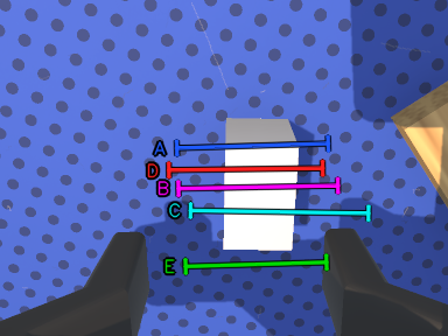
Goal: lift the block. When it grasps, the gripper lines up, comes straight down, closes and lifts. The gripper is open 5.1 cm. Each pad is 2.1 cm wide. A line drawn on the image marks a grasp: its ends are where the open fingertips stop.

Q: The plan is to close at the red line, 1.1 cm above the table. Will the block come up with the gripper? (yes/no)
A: yes
